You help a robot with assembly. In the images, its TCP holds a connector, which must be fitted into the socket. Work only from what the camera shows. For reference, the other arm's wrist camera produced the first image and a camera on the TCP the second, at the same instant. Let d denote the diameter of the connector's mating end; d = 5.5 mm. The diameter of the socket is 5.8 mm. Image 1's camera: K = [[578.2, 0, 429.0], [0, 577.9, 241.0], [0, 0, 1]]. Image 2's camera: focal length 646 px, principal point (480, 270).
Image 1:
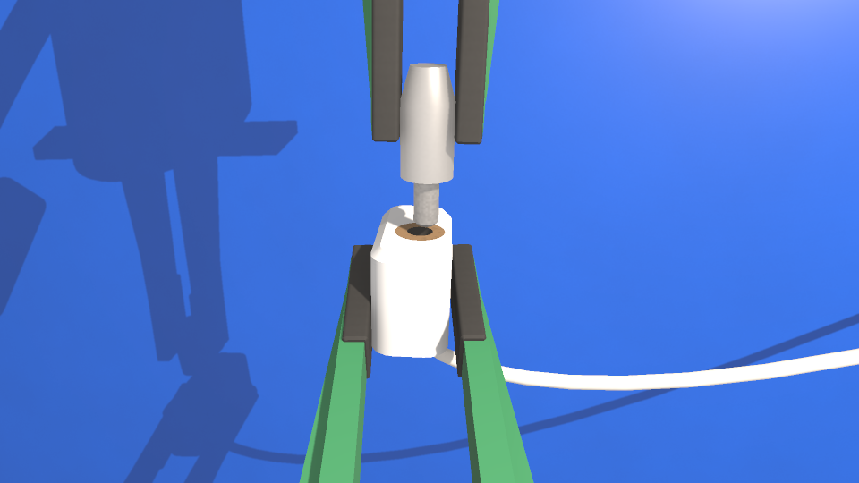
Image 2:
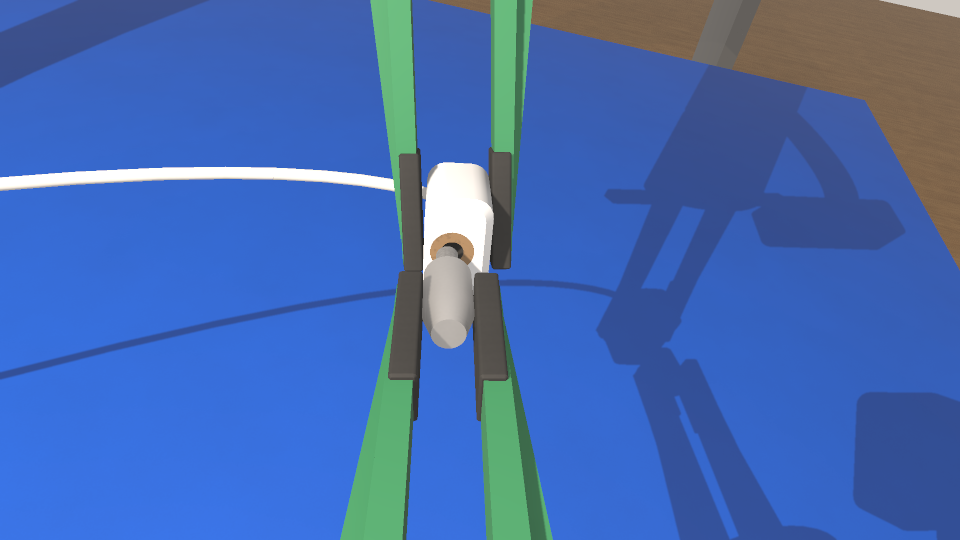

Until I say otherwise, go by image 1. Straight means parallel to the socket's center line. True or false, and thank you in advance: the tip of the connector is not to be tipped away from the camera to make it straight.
True
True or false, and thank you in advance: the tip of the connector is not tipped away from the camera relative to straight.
False
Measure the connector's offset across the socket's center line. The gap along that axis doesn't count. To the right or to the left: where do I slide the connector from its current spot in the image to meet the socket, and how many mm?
To the left, 1.3 mm
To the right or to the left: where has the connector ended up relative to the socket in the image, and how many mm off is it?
To the right, 1.3 mm
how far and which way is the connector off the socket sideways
1.3 mm right
